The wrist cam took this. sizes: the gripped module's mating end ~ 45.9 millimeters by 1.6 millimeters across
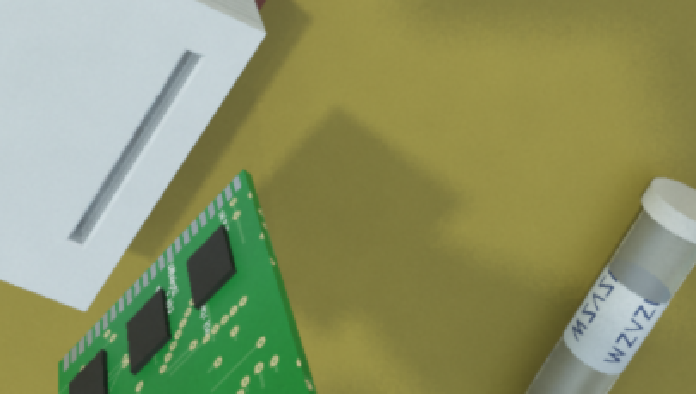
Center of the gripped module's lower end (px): [152, 270]
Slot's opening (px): [132, 153]
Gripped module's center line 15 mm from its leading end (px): [158, 327]
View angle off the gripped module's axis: 34 degrees
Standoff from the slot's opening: 35.6 mm
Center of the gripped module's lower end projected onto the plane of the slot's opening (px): [138, 147]

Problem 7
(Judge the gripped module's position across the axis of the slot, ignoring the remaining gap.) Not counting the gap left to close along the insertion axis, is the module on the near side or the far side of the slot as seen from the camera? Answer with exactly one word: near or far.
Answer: near

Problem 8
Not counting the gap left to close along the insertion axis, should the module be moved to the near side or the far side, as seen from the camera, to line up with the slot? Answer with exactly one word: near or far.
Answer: far

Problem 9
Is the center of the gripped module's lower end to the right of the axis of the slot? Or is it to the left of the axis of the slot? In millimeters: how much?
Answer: Right, 1.1 mm

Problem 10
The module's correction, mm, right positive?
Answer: -1.1 mm

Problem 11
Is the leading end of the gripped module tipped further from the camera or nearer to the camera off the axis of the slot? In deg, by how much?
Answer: Further, 6 degrees

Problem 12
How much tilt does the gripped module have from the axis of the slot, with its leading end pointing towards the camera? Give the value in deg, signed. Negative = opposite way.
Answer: -6

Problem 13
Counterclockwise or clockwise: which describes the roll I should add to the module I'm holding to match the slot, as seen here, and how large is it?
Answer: Counterclockwise, 12°.
